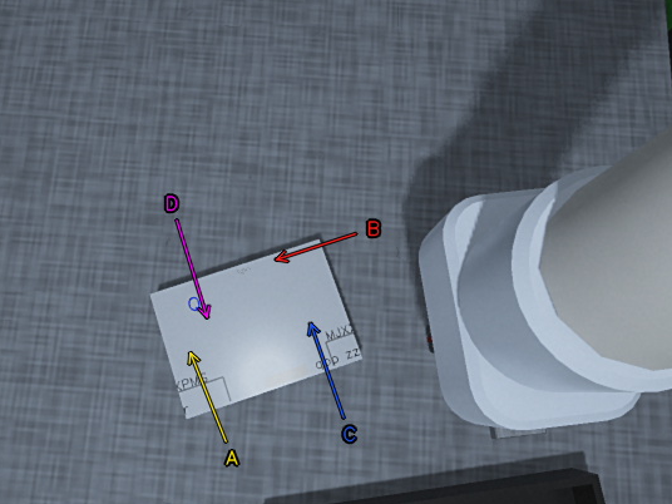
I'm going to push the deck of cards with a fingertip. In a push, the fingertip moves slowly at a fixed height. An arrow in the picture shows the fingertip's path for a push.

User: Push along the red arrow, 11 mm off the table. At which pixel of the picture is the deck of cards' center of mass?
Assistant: [255, 328]

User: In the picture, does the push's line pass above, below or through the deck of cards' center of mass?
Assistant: Above it

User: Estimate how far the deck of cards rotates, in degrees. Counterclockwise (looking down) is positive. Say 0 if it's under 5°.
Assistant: 15
